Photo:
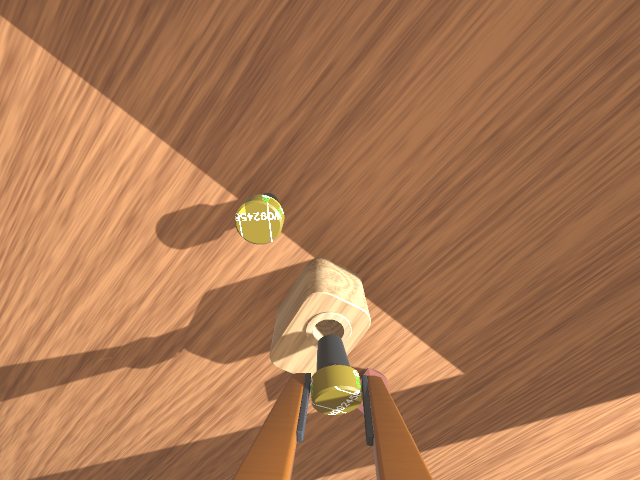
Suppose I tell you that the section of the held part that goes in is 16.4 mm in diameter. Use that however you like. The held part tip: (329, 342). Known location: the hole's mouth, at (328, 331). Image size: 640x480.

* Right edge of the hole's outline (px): (344, 331)
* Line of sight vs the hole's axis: 41°
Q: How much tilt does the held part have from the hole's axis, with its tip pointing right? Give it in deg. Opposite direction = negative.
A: -4
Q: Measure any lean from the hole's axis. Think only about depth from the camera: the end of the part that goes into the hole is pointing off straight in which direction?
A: Toward the camera
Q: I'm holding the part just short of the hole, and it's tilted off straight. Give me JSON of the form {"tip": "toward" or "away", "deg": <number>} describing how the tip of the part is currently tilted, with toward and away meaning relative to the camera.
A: {"tip": "toward", "deg": 9}
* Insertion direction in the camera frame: [-0.01, -0.43, 0.90]
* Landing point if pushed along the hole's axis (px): (329, 333)
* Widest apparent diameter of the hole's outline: 31 px
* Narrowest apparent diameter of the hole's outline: 24 px
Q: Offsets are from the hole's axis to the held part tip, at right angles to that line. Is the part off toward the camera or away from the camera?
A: away from the camera
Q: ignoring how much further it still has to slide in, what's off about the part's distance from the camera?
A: it's too far
